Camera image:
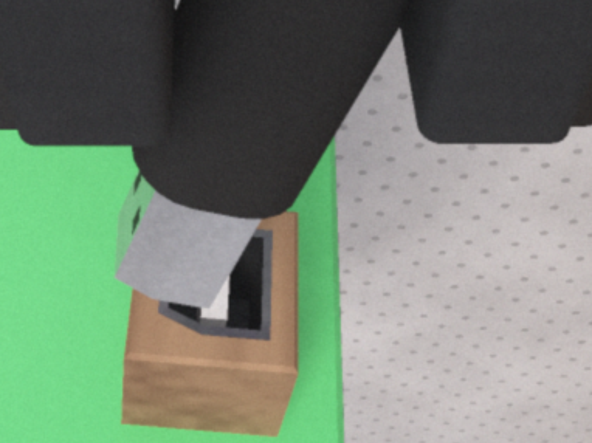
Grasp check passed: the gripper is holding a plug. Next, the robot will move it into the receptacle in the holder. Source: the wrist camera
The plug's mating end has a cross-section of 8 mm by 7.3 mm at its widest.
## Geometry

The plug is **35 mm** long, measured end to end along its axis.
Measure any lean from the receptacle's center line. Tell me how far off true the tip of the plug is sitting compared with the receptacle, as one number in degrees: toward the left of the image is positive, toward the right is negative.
14°

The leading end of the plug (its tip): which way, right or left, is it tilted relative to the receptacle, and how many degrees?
Left, 14°

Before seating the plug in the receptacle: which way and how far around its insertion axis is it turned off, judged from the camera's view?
counterclockwise 3°

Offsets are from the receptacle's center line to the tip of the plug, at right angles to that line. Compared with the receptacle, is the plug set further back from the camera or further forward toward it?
Further forward

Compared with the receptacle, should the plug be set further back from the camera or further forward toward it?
Further back

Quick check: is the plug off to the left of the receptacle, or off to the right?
It's off to the left.

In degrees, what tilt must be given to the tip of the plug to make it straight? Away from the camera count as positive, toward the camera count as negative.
+10°

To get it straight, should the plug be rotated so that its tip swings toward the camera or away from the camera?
Away from the camera
